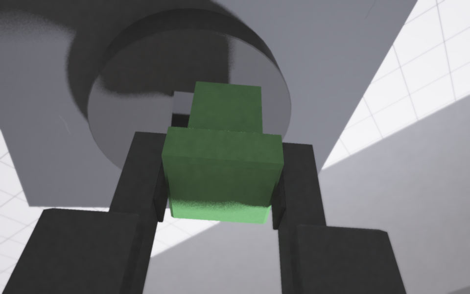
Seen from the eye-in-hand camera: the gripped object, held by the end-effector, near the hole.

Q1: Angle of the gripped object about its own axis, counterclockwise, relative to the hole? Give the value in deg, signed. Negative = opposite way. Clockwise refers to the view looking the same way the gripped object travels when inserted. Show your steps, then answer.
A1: Across its leading end, its midline runs from (199, 104) to (254, 109)
Matched to the hole, that would run from (199, 101) to (253, 111)
So it's rolled about 8° counterclockwise
Answer: +8

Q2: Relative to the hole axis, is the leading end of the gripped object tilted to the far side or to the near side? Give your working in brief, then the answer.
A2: Leading end at (227, 106)
30 mm back along its center line: (221, 185)
If it were straight, that would be at (241, 179)
The difference has a component of 5.3 px to the far side
At about 2.57 px/mm, that's 5.3 / 2.57 = 2.1 mm
Its back end leans asin(2.1 / 30) = 4° that way, so its leading end points to the near side
Answer: near side

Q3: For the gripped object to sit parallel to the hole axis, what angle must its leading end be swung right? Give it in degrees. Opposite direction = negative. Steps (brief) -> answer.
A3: Leading end at (227, 106)
30 mm back along its center line: (221, 185)
If it were straight, that would be at (241, 179)
The difference has a component of 20.4 px left
At about 4.02 px/mm, that's 20.4 / 4.02 = 5.1 mm
Its back end leans asin(5.1 / 30) = 10° that way, so its leading end points right
Answer: -10

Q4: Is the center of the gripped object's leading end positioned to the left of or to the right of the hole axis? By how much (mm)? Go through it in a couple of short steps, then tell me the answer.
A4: Leading end at (227, 106), hole at (198, 117)
Gap along the axis ≈ 12.5 mm
Pushed straight in, it lands at (222, 85)
Its miss has a component of 28.3 px right
Scale that way ≈ 2.82 px/mm
Offset = 28.3 / 2.82 = 10.0 mm
Answer: right, 10.0 mm

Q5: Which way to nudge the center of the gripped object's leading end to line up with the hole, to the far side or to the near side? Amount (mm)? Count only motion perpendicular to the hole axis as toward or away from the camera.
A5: far side, 12.5 mm

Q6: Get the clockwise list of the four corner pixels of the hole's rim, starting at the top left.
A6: (174, 92), (228, 98), (219, 138), (170, 134)

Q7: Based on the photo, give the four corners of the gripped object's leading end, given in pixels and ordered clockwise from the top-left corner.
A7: (199, 81), (258, 86), (251, 128), (199, 124)

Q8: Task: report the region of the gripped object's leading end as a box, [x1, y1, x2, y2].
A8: [199, 81, 258, 128]

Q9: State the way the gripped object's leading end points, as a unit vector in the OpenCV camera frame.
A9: [0.03, -0.75, 0.66]
